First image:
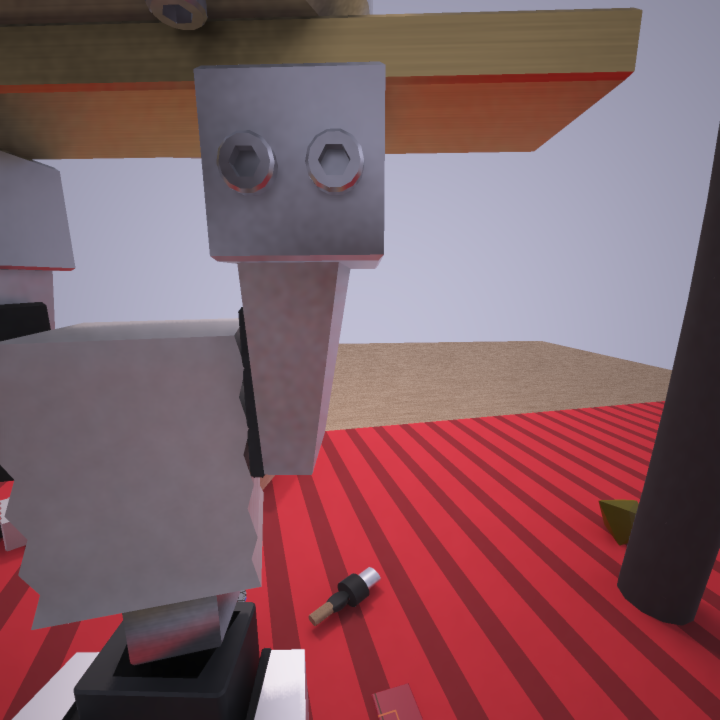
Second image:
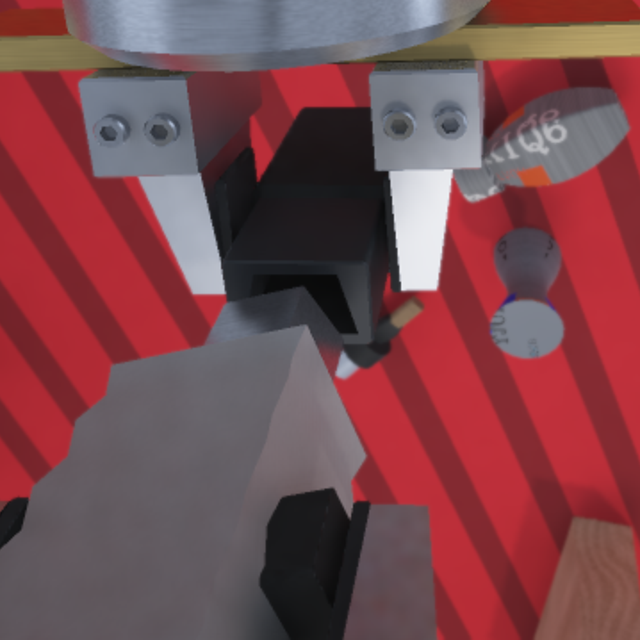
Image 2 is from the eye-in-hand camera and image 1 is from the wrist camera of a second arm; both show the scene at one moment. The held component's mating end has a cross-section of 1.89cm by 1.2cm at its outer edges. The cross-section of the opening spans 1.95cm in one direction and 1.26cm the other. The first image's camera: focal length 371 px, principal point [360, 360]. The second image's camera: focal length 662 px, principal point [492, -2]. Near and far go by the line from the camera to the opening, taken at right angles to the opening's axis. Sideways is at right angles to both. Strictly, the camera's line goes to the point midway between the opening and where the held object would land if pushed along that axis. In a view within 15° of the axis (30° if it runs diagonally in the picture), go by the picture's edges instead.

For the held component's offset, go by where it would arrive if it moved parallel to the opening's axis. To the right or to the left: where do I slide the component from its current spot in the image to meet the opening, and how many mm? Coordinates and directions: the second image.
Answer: To the right, 2.1 mm
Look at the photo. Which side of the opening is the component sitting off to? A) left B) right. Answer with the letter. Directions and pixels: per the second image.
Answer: A
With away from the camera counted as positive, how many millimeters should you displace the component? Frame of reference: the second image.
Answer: -1.0 mm
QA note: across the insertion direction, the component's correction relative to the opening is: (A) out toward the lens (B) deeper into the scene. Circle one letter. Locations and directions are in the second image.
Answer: A
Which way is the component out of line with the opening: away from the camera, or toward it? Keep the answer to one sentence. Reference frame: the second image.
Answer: It is out of line away from the camera.
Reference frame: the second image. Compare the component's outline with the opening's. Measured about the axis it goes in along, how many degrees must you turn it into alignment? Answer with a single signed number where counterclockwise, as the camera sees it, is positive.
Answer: -15 degrees
